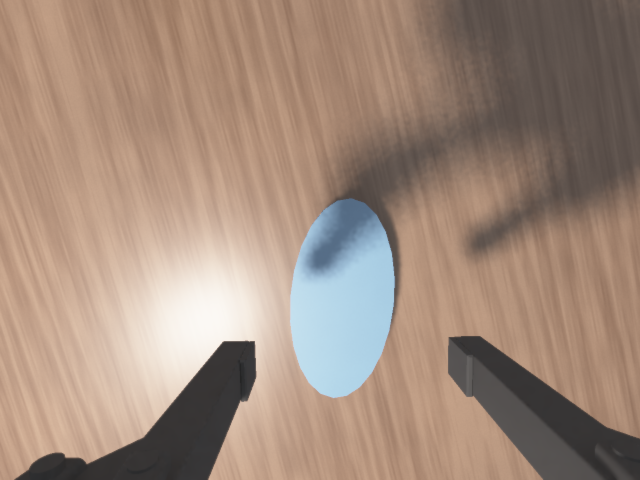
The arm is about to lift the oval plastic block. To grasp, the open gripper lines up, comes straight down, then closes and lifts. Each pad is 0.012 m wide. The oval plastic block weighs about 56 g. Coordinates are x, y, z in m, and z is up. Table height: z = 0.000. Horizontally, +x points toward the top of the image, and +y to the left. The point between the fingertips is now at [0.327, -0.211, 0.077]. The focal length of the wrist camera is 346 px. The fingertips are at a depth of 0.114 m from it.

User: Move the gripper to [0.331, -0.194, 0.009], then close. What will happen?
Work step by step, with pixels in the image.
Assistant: Open fingertips: [248, 295] and [368, 293]
Their height above the table: 0.009 m
Way in: a finger hits the oval plastic block at [371, 307].
Answer: A finger hits the oval plastic block on the way in.

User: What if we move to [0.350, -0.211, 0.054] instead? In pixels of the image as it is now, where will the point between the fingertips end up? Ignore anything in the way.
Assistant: [346, 275]

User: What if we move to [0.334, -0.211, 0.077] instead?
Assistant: [352, 335]
